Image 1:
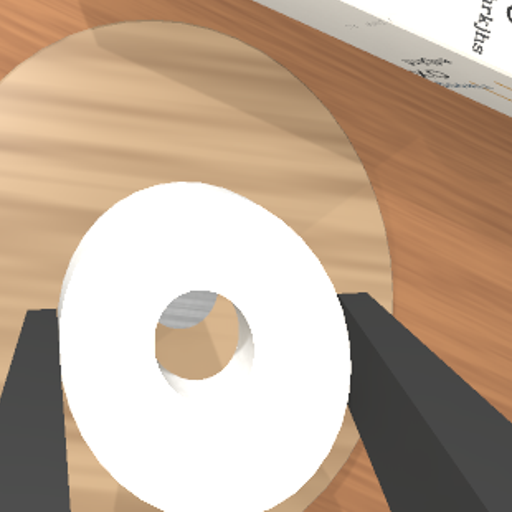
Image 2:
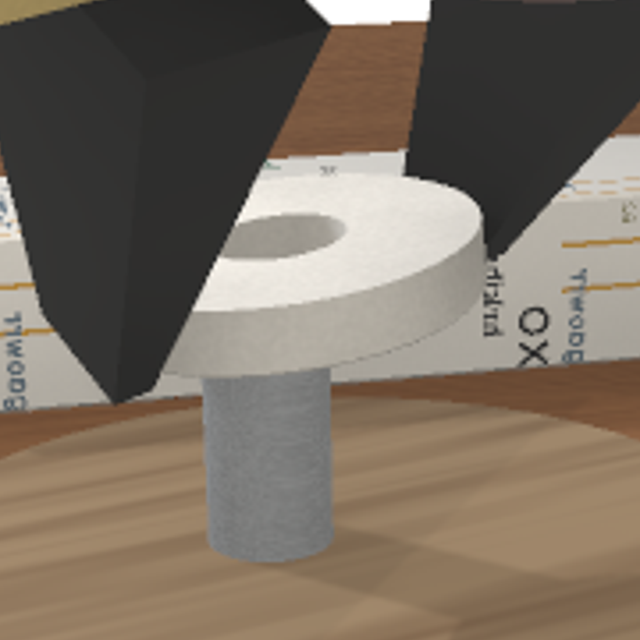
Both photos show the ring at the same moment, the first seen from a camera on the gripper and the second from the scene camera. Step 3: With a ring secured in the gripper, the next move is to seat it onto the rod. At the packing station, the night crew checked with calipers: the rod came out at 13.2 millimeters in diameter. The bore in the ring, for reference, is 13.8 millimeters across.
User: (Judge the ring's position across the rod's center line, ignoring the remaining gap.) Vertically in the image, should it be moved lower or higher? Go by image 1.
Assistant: Higher
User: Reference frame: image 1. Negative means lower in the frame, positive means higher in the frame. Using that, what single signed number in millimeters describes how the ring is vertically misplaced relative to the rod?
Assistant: -4.3 mm
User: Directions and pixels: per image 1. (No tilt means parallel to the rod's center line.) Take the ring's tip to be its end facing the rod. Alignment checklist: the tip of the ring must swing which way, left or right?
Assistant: left
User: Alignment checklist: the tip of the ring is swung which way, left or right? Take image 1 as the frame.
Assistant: right
